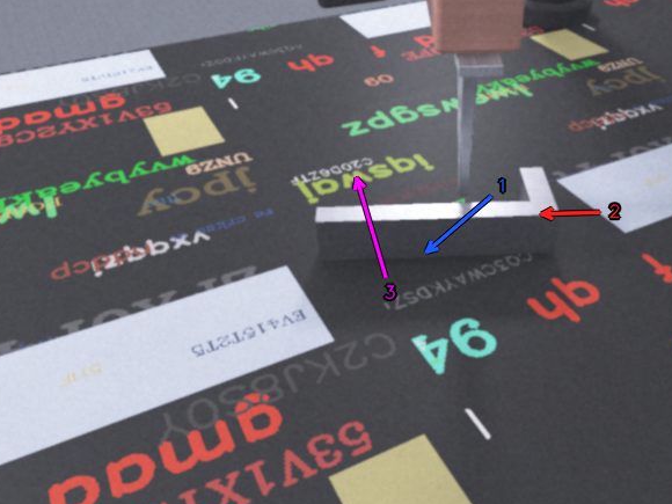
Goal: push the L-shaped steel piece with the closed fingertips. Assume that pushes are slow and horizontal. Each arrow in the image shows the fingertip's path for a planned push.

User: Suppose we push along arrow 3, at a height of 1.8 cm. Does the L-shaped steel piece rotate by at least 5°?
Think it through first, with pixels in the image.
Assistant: The push goes from [385, 276] to [356, 178].
In the image, it goes mostly up.
The center of mass is at [459, 224]. Projected to the push's height, it's at [459, 219].
The push's line passes left of the center of mass.
Pushing up, left of the center of mass, turns it clockwise.
Answer: Yes
